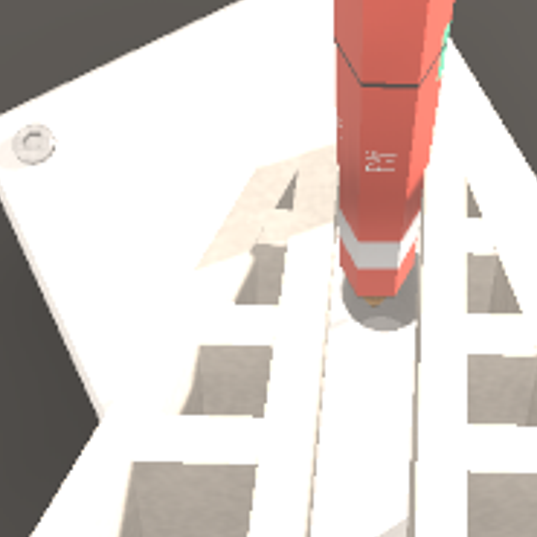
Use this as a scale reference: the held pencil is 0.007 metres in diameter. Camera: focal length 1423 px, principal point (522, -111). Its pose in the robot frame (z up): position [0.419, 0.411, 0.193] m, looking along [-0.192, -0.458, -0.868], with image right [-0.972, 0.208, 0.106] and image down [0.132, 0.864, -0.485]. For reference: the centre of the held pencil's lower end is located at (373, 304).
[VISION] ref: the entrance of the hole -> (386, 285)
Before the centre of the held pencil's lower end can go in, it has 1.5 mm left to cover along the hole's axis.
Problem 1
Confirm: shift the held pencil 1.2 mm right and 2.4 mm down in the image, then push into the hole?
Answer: No. That move goes the wrong way. Move the held pencil 1.2 mm right and 2.4 mm up in the image. Then guide it straight in.
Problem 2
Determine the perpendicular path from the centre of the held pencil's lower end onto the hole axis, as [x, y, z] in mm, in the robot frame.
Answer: [-1.7, -2.1, 0.0]
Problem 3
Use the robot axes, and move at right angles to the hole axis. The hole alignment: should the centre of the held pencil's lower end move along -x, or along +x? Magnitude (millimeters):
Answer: 1.7 mm -x
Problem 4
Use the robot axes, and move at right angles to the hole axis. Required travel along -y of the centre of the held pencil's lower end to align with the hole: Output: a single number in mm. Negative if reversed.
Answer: +2.1
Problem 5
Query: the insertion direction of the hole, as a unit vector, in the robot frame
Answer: [0.00, 0.00, -1.00]
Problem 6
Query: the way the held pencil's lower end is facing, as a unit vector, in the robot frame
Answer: [0.00, 0.00, -1.00]
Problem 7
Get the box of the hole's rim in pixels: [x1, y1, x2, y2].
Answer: [340, 240, 431, 331]
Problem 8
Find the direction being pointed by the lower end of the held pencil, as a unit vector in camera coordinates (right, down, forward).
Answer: [-0.11, 0.49, 0.87]
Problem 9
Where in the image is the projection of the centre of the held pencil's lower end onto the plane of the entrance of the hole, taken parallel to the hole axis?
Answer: (373, 307)
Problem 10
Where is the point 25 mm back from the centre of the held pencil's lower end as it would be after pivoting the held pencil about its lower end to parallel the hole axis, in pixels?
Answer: (378, 239)
